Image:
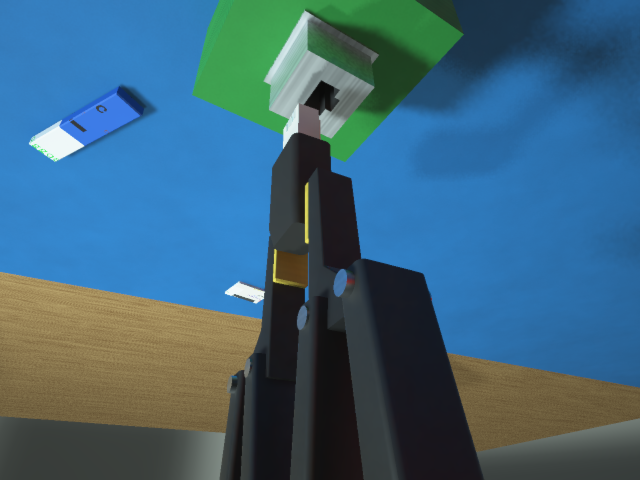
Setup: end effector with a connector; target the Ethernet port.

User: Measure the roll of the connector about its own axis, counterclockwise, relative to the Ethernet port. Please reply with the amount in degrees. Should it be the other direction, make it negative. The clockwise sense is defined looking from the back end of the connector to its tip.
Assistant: 6
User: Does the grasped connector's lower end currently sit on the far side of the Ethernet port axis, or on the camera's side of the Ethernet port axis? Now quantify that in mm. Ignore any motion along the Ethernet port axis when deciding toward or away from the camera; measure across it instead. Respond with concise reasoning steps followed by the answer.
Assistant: Tip at (300, 119), Ethernet port at (320, 98)
Gap along the axis ≈ 10.0 mm
Pushed straight in, it lands at (301, 98)
Its miss has a component of 0.3 px towards the camera
Scale that way ≈ 2.58 px/mm
Offset = 0.3 / 2.58 = 0.1 mm
Final answer: 0.1 mm to the camera's side
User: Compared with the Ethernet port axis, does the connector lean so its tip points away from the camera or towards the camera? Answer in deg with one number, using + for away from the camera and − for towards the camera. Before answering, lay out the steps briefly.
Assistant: If it were straight, the connector would be seen about 41° from end-on
It's seen about 44° from end-on
Its back end leans 44 - 41 = 3° away from the camera, so its tip points towards the camera
Final answer: -3
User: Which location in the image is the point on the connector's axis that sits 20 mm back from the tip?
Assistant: (300, 169)
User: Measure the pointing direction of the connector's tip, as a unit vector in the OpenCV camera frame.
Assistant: [-0.02, -0.86, 0.51]
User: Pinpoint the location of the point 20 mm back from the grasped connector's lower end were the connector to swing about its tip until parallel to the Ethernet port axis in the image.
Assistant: (299, 166)
